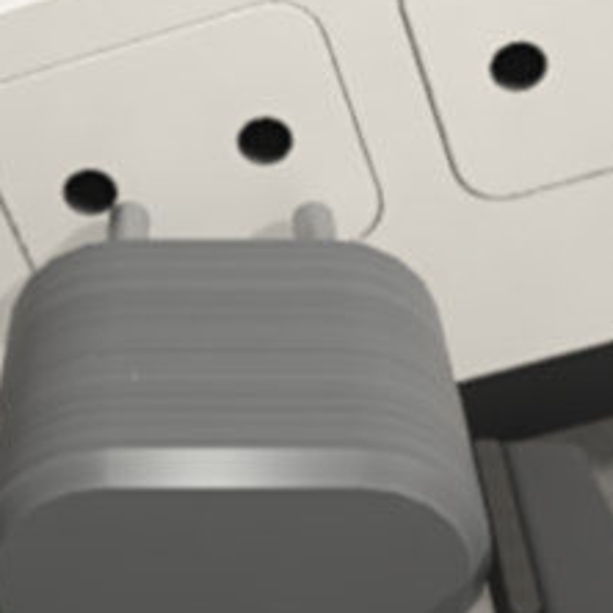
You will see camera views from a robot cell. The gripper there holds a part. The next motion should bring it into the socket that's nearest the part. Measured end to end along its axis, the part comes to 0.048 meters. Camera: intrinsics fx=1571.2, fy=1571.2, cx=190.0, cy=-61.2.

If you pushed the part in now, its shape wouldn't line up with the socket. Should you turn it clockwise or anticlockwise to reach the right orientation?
Turn it anticlockwise.

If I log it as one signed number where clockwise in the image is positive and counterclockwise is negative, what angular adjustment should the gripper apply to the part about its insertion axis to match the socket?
-19°

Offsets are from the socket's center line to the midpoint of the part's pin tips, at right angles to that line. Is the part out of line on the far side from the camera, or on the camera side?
On the far side from the camera, 5.2 mm.

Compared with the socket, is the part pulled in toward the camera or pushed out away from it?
Pushed out

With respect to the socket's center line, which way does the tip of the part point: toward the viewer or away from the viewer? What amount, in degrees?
0°

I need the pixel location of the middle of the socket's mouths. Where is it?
(177,166)

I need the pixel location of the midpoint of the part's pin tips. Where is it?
(220,216)

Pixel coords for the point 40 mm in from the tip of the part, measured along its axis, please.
(229,501)

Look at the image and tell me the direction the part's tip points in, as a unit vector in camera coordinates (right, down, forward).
[0.00, -0.41, 0.91]

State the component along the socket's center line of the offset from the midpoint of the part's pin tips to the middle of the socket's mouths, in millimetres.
1.3 mm

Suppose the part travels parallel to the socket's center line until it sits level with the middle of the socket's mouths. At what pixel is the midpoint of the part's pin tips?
(220,209)

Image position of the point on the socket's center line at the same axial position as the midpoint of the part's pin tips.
(176,173)

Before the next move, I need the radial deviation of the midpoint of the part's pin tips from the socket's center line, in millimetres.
6.9 mm
